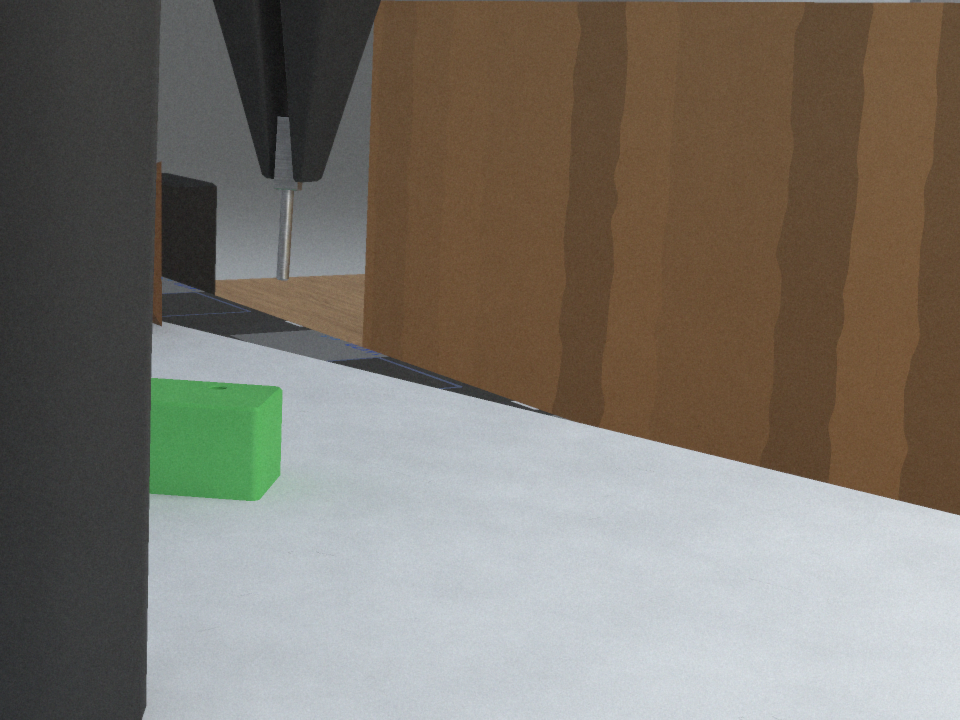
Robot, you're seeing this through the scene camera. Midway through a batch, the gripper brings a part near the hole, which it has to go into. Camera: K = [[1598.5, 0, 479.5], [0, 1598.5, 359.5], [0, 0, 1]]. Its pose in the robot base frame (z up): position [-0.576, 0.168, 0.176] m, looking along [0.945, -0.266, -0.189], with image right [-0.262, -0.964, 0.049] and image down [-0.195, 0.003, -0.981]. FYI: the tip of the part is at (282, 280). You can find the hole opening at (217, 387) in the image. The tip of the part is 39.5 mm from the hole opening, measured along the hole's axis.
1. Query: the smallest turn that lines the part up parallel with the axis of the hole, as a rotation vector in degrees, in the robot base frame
[-3, -6, 0]
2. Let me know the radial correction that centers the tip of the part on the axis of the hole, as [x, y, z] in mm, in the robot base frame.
[-21.7, 27.5, 0.0]
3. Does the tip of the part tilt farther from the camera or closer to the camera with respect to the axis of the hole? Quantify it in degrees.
Closer, 6°
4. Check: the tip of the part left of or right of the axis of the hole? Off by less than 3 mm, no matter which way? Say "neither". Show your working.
Tip at (282, 280), hole at (217, 387)
Gap along the axis ≈ 39.5 mm
Pushed straight in, it lands at (280, 375)
Its miss has a component of 61.9 px right
Scale that way ≈ 2.53 px/mm
Offset = 61.9 / 2.53 = 24.5 mm
So: Right
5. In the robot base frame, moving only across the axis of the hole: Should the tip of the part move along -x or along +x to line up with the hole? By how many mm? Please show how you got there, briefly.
Move right ≈ -24.5 mm, along [-0.13, -0.99, 0.00]
Move farther from the camera ≈ -25.1 mm, along [0.99, -0.13, 0.00]
x: -24.5 × -0.13 + -25.1 × 0.99 = -21.7 mm
So: -x, 21.7 mm
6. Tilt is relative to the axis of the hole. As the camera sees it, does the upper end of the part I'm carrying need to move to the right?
No
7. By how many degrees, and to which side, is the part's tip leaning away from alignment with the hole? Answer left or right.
2 degrees, left
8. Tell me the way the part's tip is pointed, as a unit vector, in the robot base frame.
[-0.10, 0.05, -0.99]
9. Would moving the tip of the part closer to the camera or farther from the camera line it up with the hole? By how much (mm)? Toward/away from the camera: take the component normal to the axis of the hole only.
Closer, 25.1 mm
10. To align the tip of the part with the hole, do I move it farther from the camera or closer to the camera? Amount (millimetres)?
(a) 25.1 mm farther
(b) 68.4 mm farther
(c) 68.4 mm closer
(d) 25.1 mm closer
d
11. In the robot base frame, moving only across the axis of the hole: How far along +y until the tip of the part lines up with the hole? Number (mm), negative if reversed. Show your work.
Move right ≈ -24.5 mm, along [-0.13, -0.99, 0.00]
Move farther from the camera ≈ -25.1 mm, along [0.99, -0.13, 0.00]
y: -24.5 × -0.99 + -25.1 × -0.13 = 27.5 mm
So: 27.5
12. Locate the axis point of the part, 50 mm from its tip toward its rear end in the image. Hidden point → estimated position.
(289, 155)
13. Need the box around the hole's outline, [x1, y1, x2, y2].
[209, 385, 226, 389]
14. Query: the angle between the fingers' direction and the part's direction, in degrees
7°
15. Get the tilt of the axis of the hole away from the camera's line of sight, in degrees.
78°
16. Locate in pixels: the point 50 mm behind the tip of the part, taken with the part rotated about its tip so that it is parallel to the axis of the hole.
(285, 155)
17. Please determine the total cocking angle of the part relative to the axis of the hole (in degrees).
6°
